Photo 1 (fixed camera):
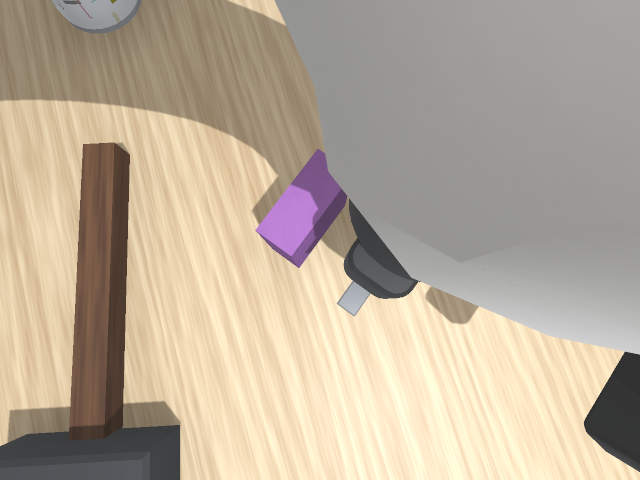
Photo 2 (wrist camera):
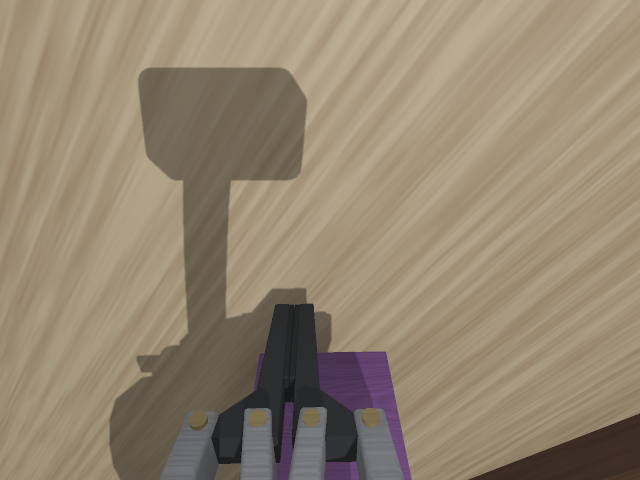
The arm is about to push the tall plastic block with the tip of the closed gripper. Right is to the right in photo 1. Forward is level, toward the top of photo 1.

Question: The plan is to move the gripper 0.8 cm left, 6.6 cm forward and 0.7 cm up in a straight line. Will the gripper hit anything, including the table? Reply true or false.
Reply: true
